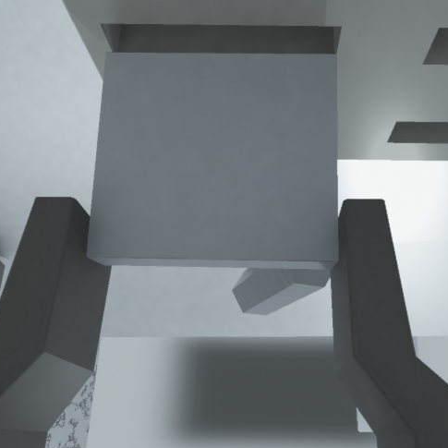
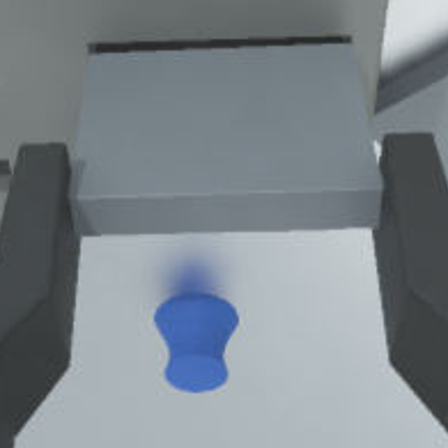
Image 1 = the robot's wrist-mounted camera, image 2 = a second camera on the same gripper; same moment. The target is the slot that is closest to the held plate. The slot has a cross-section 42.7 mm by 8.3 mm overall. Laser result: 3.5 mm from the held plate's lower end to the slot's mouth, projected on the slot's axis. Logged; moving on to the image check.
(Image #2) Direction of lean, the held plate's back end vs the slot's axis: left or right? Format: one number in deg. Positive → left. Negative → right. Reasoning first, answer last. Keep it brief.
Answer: Leading end at [219, 66]
30 mm back along its center line: [223, 178]
If it were straight, that would be at [222, 199]
The difference has a component of 1.3 px right
At about 7.15 px/mm, that's 1.3 / 7.15 = 0.2 mm
Its back end leans asin(0.2 / 30) = 0° that way
So: 0
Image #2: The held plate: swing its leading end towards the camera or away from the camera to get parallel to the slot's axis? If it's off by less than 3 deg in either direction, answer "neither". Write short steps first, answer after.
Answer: If it were straight, the held plate would be seen about 38° from end-on
It's seen about 31° from end-on
Its back end leans 38 - 31 = 7° towards the camera, so its leading end points away from the camera
So: Towards
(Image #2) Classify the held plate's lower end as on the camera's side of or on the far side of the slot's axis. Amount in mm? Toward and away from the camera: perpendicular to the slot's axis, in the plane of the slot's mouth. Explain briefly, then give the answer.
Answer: Image #2: leading end at [219, 66], slot at [219, 60]
Image #1: leading end at [223, 65], slot at [223, 44]
Let g be the gap along the axis, d the offset away from image #2's camera, and s the offset to the right in image #2
s ≈ 0.0 mm
In image #2 it looks 1.1 mm out along the axis: 0.61 g + 0.79 d = 1.1
In image #1 it looks 3.4 mm out along the axis: 0.7 g - 0.71 d + 0.12 s = 3.4
Solving: g = 3.5 mm, d = -1.3 mm
So: 1.3 mm to the camera's side
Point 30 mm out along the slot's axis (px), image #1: [214, 188]
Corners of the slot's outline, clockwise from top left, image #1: [99, 23], [342, 26], [334, 63], [116, 60]
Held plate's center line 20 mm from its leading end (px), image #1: [218, 166]
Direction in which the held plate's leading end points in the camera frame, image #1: [0.02, -0.99, 0.17]
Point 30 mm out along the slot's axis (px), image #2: [222, 188]
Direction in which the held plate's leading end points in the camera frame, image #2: [0.04, -0.65, 0.76]
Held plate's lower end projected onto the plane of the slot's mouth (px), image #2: [218, 53]
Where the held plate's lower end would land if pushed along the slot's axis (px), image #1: [223, 50]
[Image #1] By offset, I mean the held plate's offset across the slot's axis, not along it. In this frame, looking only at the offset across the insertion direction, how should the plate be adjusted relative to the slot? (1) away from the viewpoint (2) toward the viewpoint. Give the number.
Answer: 2
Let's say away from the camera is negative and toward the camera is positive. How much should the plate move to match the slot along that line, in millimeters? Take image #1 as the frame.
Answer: +1.3 mm
